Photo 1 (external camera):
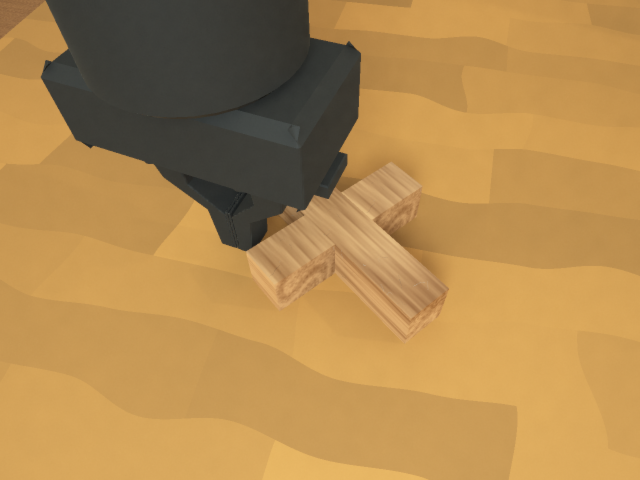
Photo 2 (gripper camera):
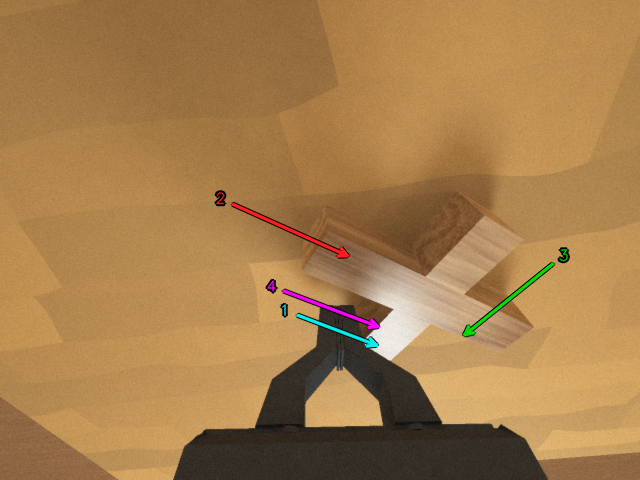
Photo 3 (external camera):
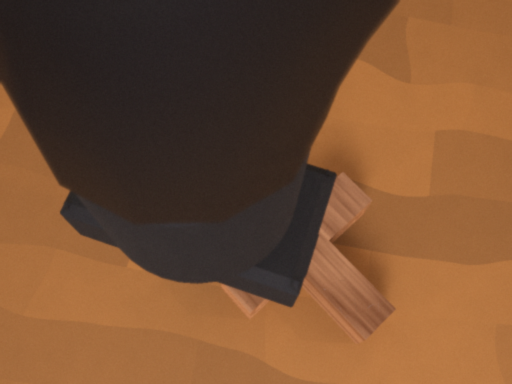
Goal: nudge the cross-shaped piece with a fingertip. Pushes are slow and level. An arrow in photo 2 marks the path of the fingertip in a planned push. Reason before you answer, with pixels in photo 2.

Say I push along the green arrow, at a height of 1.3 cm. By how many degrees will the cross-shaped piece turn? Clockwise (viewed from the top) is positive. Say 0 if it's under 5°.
Center of mass: [419, 284]
Path: [552, 264] to [464, 334]
Looking along the push, its line passes 4.0 cm left of the center of mass.
Pushing on the left turns it clockwise.
Answer: 32
